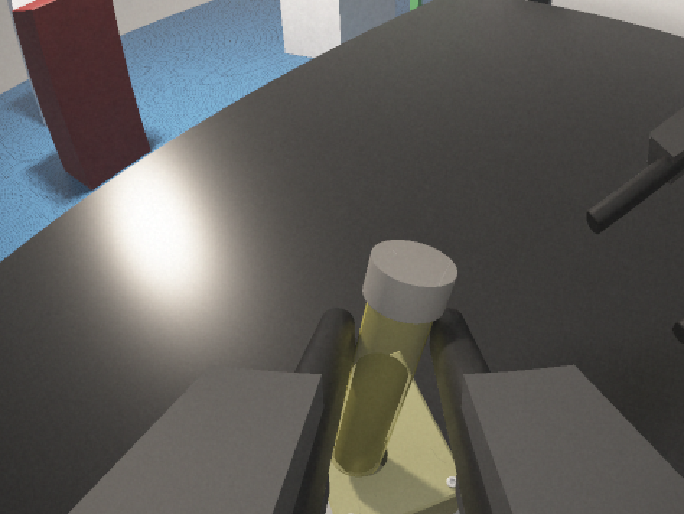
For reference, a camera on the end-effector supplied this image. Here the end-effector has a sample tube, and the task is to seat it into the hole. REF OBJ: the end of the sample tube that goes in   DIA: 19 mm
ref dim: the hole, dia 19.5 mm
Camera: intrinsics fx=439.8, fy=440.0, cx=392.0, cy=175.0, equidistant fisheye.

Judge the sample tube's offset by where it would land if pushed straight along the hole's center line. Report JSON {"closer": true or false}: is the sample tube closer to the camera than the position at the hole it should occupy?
{"closer": true}

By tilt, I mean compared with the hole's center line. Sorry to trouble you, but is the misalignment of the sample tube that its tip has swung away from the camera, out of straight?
No

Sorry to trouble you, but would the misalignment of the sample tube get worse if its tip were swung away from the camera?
No

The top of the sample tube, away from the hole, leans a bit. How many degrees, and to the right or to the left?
16° to the right

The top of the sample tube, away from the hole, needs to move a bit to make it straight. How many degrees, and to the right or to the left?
16° to the left

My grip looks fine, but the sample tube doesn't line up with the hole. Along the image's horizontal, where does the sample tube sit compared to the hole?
To the left of it.

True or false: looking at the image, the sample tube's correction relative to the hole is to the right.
True

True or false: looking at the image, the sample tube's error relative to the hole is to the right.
False
